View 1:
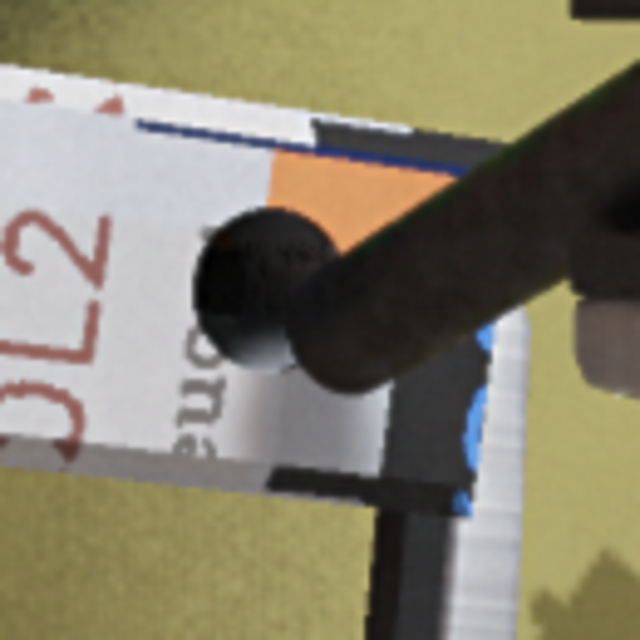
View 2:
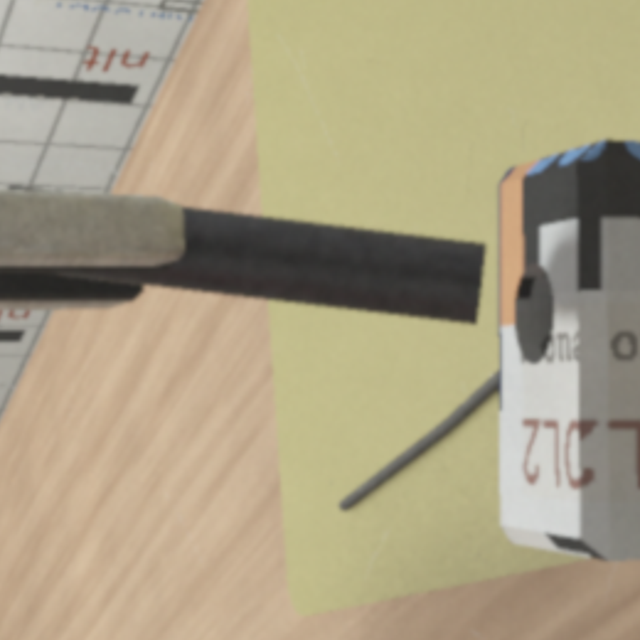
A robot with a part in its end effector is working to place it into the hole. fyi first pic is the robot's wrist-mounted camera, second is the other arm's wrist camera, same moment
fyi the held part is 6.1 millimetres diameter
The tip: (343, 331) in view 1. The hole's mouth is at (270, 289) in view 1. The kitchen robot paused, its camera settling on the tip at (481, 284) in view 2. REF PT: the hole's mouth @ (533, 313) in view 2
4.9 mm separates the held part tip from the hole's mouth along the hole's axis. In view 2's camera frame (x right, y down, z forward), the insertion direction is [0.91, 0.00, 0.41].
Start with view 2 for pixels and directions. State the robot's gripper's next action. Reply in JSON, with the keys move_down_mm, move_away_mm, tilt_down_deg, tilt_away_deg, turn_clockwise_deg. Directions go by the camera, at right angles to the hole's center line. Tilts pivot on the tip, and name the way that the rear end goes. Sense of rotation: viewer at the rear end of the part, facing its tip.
{"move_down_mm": 2.2, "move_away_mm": 1.4, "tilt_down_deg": 6, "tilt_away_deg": -21, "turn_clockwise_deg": 0}
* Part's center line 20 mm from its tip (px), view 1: (577, 188)
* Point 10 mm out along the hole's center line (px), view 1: (344, 295)
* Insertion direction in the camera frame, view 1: [-0.34, 0.01, 0.94]
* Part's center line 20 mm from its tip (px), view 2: (210, 251)
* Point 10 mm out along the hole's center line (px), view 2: (409, 312)
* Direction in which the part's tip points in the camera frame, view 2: [0.99, 0.12, 0.07]
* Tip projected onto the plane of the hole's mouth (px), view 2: (541, 285)
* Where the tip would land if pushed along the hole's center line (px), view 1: (307, 327)
